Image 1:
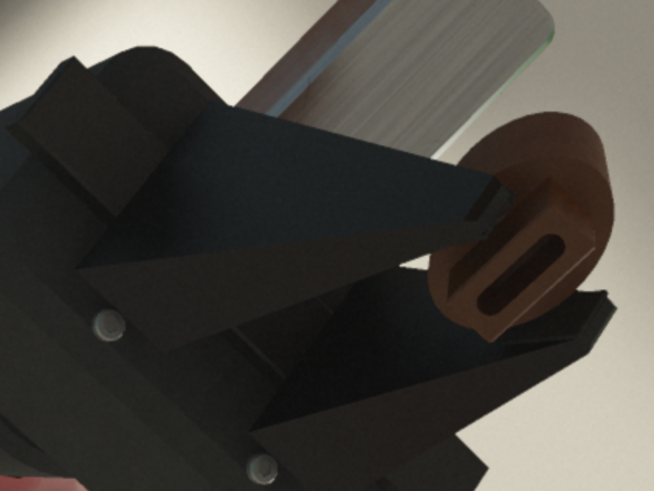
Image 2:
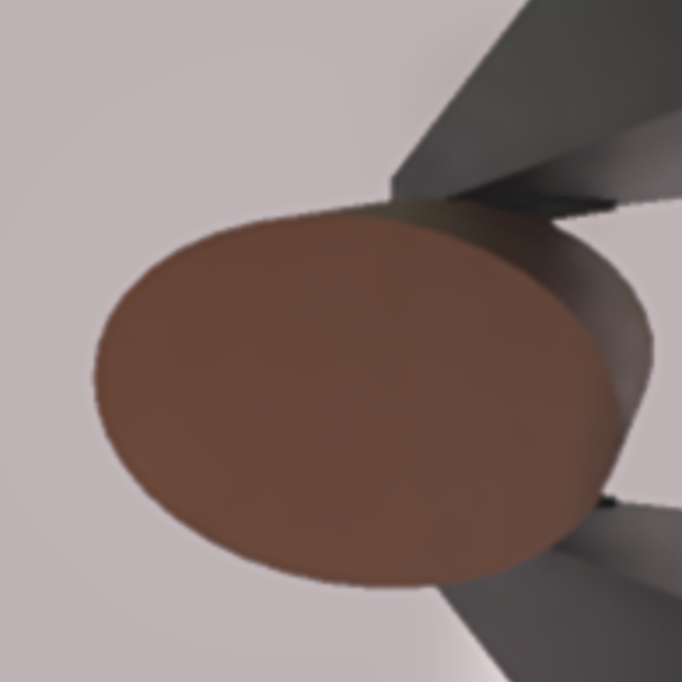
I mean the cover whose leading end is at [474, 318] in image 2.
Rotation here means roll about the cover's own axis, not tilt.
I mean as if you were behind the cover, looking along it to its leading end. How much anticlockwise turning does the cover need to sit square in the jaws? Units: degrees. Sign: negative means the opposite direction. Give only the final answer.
6

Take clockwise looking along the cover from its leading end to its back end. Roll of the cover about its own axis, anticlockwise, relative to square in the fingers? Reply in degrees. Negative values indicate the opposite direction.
6

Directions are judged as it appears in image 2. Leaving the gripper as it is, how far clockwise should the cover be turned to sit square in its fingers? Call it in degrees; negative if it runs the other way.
-6

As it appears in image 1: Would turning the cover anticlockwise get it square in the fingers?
No
